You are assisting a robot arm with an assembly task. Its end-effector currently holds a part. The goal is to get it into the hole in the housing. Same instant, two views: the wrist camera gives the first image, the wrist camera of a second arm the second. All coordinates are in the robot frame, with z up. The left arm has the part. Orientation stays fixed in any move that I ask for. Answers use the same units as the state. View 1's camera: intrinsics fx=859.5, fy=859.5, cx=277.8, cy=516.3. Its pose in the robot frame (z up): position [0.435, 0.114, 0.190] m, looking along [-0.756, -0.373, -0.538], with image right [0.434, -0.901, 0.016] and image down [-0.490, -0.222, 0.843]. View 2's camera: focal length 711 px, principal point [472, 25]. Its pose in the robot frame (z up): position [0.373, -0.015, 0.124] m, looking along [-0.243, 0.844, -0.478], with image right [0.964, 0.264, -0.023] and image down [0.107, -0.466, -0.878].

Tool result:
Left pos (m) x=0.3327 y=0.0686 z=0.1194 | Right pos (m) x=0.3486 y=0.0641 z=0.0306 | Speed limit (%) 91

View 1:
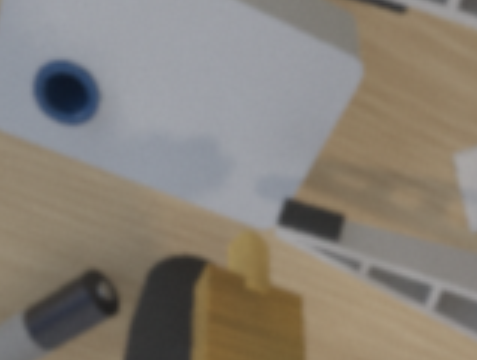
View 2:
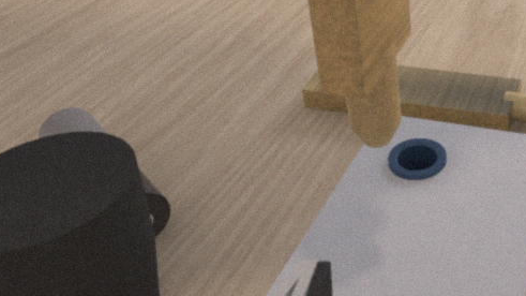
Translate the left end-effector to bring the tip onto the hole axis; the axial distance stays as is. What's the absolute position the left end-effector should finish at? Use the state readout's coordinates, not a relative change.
x=0.3241 y=0.1063 z=0.1194
